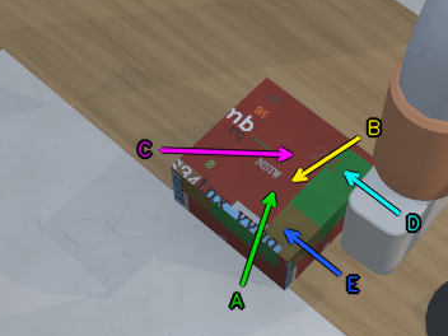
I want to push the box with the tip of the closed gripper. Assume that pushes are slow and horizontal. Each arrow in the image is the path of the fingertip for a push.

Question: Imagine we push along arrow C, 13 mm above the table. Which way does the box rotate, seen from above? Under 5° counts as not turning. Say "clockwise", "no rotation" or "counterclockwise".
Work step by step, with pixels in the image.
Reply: The push goes from (162, 150) to (290, 154).
In the image, it goes mostly right.
The center of mass is at (275, 182). Projected to the push's height, it's at (275, 190).
The push's line passes above the center of mass.
Pushing right, above the center of mass, turns it clockwise.
Answer: clockwise
